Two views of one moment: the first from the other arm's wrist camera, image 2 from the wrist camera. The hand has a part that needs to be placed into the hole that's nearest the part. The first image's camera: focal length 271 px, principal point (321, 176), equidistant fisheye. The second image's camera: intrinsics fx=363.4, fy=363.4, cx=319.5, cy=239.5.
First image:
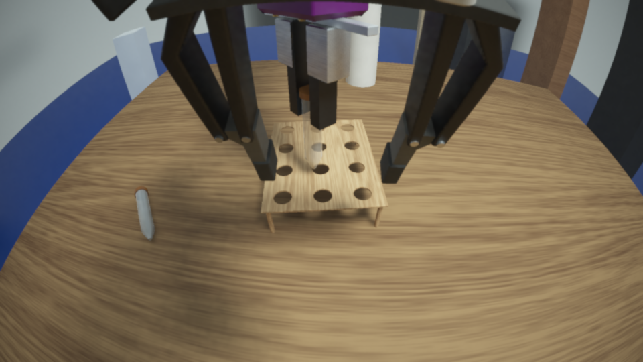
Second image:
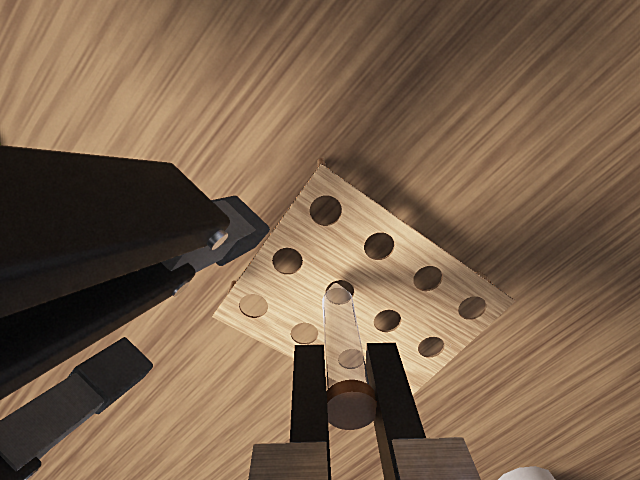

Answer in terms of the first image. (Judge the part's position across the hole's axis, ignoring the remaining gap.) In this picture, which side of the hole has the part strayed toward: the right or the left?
It has strayed toward the left.

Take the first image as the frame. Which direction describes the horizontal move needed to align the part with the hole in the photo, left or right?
Right

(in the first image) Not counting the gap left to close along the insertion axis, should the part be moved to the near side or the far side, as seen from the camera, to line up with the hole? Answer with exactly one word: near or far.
far

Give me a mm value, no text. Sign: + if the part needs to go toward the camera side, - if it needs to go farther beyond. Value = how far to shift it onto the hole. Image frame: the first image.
-9.7
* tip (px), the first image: (313, 167)
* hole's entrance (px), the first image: (320, 168)
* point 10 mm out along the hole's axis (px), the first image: (320, 161)
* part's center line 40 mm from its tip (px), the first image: (312, 135)
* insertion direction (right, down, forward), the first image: [0.01, 0.73, 0.68]
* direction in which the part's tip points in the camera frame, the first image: [0.01, 0.73, 0.68]
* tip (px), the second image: (335, 286)
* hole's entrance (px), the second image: (339, 292)
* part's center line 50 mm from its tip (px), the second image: (342, 344)
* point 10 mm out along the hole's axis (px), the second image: (341, 301)
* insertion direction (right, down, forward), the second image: [-0.03, -0.42, 0.91]
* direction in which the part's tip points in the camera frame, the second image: [-0.03, -0.42, 0.91]
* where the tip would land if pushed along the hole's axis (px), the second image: (334, 276)
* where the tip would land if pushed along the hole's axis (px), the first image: (314, 175)

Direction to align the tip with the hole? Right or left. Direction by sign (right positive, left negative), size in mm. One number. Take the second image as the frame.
2.0
